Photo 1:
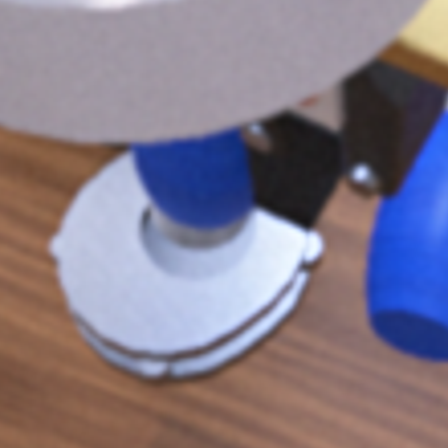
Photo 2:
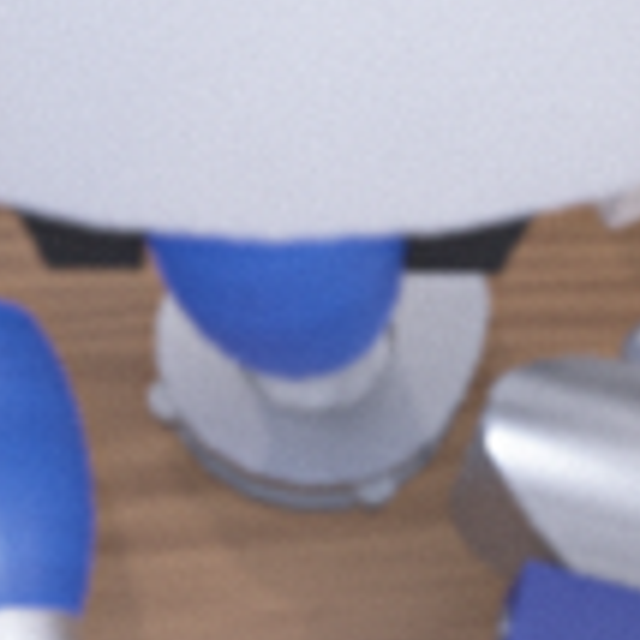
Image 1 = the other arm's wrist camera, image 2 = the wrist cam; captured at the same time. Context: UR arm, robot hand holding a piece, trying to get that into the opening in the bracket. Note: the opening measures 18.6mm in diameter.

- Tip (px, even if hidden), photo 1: [200, 203]
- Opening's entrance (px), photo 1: [198, 225]
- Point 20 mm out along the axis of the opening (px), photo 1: [185, 161]
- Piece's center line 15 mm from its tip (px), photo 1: [205, 162]
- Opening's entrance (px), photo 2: [311, 334]
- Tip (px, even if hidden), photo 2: [318, 341]
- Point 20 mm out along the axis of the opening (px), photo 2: [317, 251]
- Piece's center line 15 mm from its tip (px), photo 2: [297, 281]
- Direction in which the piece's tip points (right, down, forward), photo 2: [0.18, 0.34, 0.92]
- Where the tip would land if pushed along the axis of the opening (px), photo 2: [317, 352]
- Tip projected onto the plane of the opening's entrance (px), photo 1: [201, 213]
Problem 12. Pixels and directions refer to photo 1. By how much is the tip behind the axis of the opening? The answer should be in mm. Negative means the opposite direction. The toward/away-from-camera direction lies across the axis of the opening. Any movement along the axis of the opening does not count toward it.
+2.1
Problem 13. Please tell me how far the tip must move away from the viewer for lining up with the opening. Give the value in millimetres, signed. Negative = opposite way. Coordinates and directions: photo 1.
-2.1
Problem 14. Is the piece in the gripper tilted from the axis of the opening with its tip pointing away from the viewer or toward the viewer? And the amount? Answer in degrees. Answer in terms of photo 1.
6 deg away
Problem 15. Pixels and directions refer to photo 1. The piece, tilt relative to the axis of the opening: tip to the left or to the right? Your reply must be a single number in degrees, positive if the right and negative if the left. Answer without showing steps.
-8
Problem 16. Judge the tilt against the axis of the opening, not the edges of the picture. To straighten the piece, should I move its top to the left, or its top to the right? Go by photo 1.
Top to the left
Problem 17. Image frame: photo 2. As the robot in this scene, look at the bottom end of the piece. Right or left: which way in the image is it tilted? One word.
right
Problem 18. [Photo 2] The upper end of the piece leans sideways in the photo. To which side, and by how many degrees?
Left, 10°
